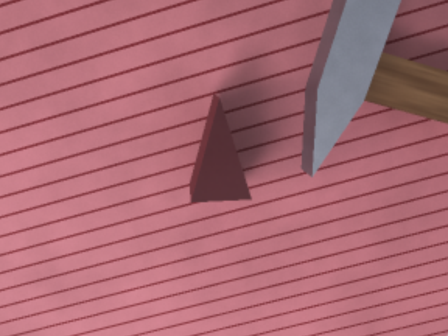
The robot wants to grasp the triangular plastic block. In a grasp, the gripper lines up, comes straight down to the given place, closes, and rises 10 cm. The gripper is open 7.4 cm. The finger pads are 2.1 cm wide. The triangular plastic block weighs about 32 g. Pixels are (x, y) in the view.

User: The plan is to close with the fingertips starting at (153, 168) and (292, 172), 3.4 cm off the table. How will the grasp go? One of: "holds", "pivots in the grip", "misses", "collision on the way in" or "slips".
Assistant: holds
